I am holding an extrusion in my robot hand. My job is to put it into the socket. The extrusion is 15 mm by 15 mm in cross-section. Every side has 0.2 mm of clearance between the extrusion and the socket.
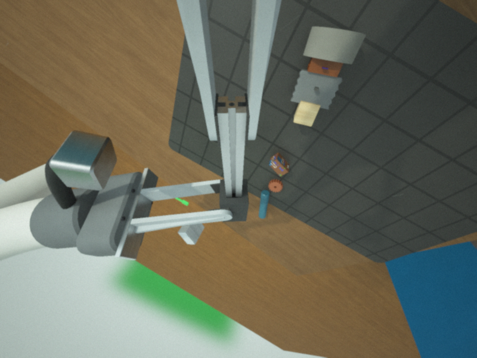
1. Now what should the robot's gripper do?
It's lined up and straight, so guide it straight in.
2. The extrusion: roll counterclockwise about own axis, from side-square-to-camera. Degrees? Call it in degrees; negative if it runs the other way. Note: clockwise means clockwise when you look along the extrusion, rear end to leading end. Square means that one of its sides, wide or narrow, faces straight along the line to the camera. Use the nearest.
0
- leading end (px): (233, 190)
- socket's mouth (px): (233, 190)
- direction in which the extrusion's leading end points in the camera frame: [0.00, 0.55, 0.83]
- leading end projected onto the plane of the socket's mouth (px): (233, 190)
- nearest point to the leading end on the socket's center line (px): (233, 190)
